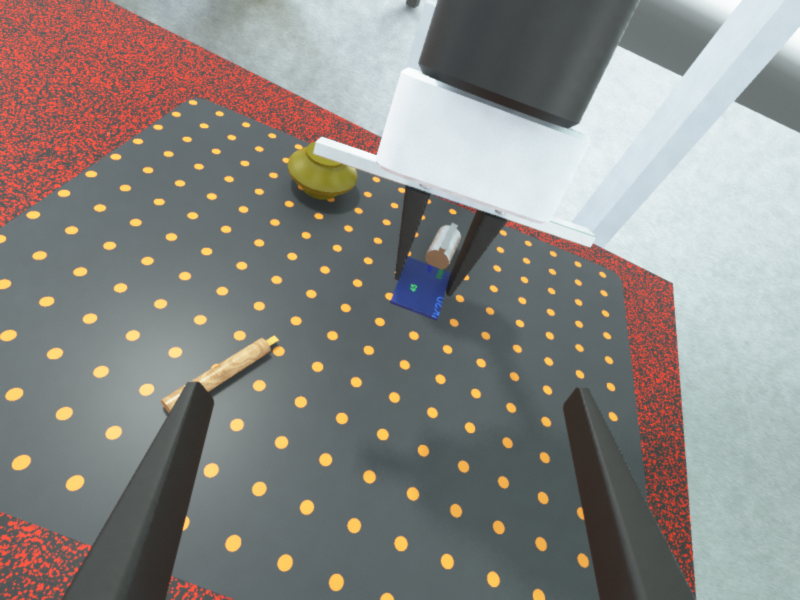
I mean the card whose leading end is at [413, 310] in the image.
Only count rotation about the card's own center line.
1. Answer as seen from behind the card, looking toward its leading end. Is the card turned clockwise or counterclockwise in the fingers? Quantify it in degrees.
Clockwise, 2°
